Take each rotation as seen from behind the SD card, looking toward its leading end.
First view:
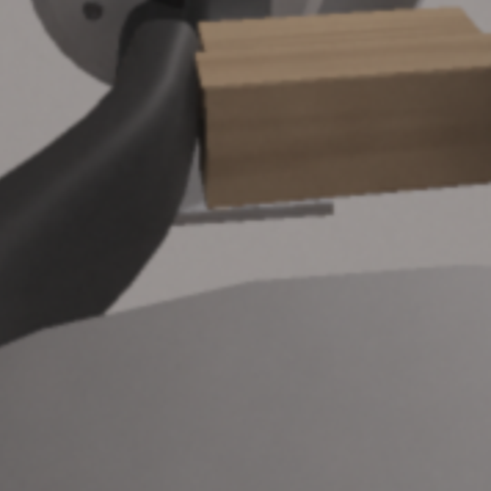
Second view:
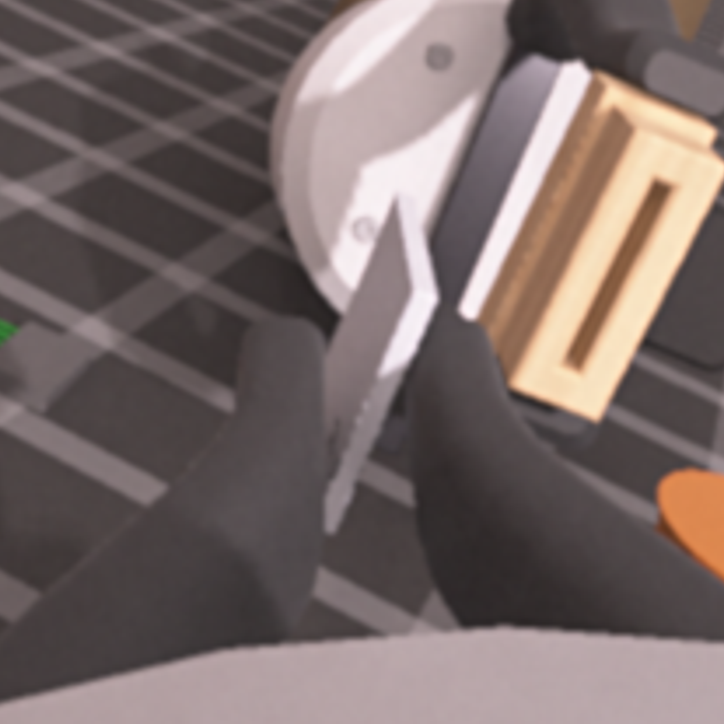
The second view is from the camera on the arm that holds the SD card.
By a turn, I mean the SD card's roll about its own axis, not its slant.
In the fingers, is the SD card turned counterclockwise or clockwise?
Clockwise
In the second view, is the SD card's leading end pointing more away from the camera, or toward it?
Away
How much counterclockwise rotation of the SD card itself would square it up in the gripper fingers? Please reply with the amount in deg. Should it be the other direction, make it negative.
+21
